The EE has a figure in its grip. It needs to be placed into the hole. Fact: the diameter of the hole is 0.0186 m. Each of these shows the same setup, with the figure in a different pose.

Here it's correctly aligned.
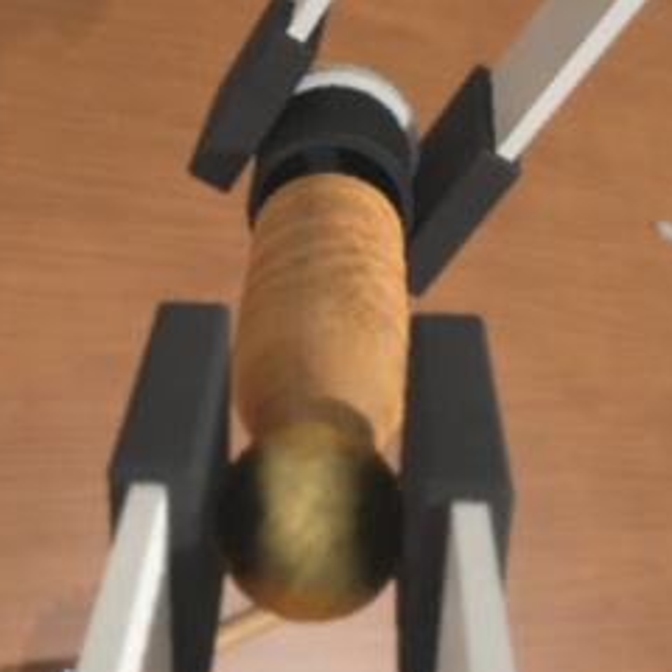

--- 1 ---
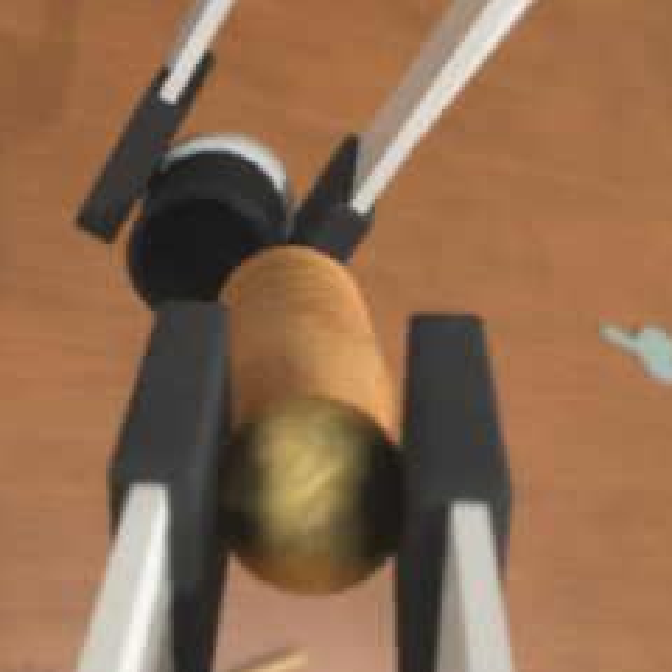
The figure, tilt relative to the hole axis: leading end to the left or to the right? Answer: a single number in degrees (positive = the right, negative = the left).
-3

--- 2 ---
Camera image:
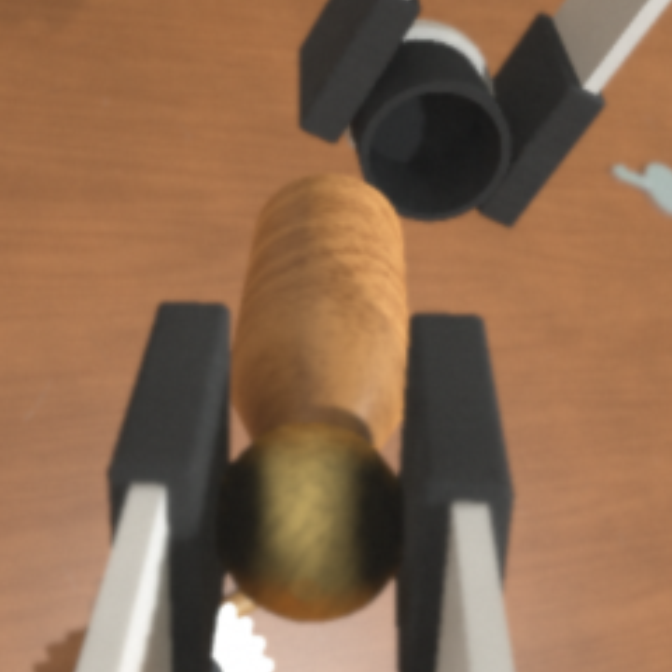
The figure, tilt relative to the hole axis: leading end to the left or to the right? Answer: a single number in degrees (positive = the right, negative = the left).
5
